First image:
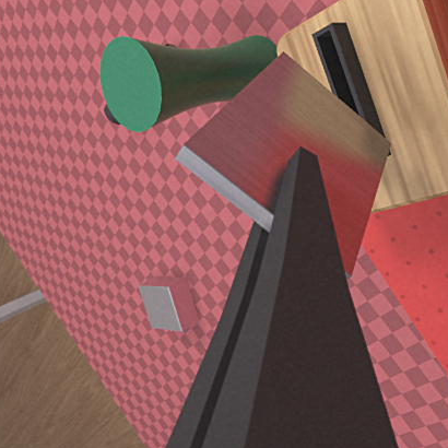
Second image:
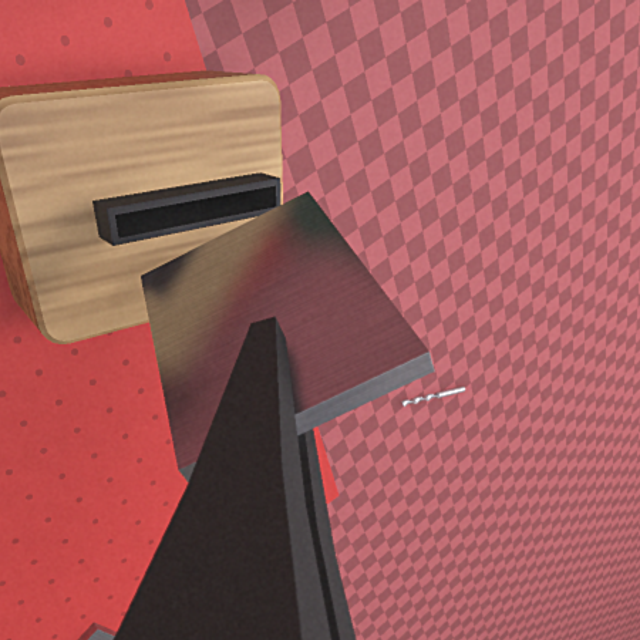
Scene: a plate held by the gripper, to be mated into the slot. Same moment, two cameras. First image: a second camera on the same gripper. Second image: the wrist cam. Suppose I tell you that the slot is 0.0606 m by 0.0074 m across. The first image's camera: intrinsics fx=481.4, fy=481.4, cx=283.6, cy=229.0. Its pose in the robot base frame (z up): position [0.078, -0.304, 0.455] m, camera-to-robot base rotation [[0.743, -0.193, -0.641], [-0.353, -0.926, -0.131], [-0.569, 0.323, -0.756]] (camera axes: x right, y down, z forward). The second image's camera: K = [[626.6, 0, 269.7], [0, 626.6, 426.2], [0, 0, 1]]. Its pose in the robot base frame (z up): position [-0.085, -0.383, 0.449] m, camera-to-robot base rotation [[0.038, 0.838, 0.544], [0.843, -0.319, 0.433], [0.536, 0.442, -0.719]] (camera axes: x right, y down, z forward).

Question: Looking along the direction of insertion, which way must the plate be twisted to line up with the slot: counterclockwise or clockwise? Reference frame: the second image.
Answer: clockwise

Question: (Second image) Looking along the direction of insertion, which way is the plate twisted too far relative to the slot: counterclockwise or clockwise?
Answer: counterclockwise

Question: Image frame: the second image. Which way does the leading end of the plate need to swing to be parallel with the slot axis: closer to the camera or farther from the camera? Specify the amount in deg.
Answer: Closer, 11°

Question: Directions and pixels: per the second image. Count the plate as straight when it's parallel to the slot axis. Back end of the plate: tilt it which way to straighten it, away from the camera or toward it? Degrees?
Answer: Away from the camera, 11°

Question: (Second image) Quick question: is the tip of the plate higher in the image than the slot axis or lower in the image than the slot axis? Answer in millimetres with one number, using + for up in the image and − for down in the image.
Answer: -6

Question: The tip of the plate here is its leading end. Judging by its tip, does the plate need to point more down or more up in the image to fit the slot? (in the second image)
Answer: down
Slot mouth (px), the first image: x=345, y=97
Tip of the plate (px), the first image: x=334, y=103
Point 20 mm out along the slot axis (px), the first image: x=323, y=103
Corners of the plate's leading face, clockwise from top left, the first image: x=283, y=51, x=391, y=143, x=382, y=152, x=275, y=62
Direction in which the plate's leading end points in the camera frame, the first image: [0.30, -0.56, 0.77]
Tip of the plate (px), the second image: x=227, y=241
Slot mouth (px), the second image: x=201, y=210
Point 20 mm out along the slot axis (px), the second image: x=230, y=222
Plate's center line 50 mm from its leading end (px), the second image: x=263, y=325
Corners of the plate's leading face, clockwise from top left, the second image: x=140, y=275, x=308, y=190, x=314, y=207, x=149, y=290
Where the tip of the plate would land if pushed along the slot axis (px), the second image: x=197, y=227
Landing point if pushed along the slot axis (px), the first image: x=356, y=97

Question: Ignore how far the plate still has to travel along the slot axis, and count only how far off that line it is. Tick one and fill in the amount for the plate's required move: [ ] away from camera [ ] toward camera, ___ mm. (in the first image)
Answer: Away from camera, 6 mm

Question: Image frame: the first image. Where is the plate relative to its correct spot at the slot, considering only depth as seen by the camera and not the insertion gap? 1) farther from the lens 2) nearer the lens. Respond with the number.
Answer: 2
